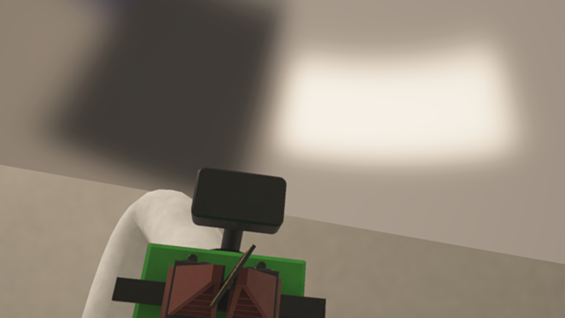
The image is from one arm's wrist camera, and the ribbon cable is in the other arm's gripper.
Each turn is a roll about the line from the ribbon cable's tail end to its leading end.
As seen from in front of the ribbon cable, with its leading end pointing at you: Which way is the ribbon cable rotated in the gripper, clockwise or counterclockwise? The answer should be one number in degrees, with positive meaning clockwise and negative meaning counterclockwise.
28.1
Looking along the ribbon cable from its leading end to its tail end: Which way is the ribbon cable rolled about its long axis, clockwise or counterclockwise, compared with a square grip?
Clockwise
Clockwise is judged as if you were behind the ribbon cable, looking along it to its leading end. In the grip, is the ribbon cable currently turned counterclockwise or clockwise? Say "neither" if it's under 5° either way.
Counterclockwise
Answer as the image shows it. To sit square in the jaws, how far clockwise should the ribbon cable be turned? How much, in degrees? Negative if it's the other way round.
-28.1
